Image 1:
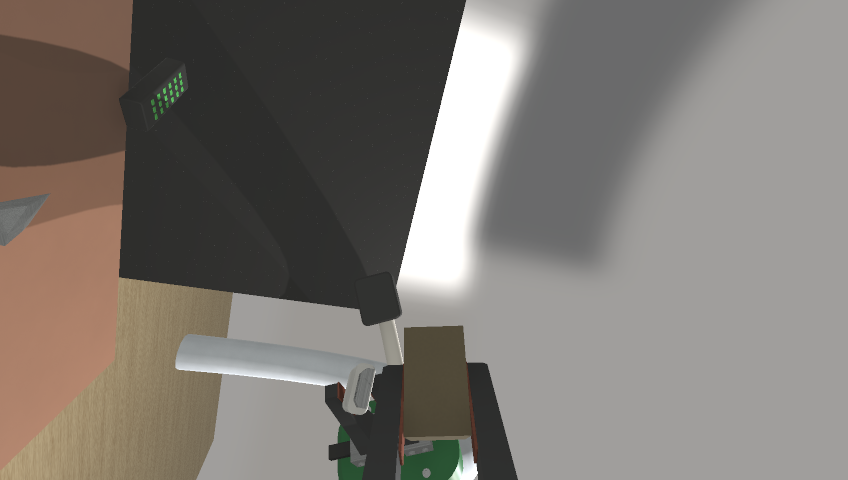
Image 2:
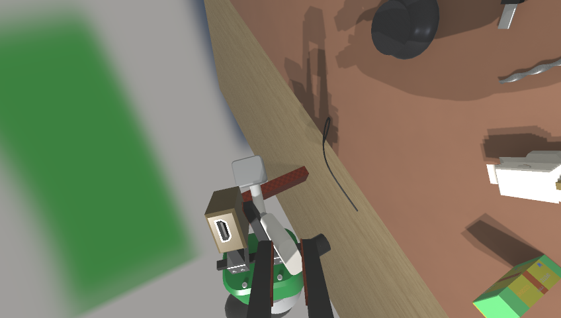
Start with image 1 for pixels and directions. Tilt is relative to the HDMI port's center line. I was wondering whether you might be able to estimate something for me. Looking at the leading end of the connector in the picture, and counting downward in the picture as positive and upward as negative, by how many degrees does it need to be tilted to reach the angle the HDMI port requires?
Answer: -6.6°
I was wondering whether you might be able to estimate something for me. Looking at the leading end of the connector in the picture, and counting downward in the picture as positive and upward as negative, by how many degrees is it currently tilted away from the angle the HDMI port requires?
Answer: +6.6°
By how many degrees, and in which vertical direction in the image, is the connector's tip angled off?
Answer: 6.6° down
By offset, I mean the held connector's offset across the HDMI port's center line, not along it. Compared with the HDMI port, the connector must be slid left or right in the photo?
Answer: Right
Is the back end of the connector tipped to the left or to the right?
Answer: left
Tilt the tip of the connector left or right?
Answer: Left
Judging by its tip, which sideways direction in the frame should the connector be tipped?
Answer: Left
